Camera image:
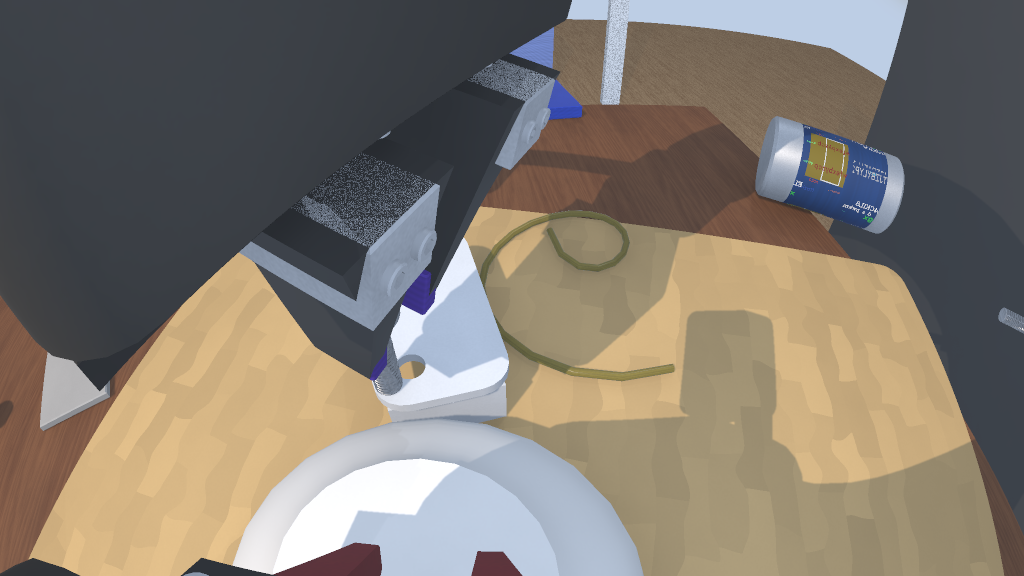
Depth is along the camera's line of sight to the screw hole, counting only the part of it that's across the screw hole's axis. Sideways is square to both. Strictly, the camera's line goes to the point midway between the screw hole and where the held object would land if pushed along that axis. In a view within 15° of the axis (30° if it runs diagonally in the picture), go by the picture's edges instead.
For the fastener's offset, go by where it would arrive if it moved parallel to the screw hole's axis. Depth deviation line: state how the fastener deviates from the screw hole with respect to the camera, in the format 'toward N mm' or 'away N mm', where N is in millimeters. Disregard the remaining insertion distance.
toward 5.0 mm

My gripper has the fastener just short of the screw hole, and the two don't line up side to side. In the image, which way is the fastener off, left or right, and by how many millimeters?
Left, 8.8 mm

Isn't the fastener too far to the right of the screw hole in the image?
No
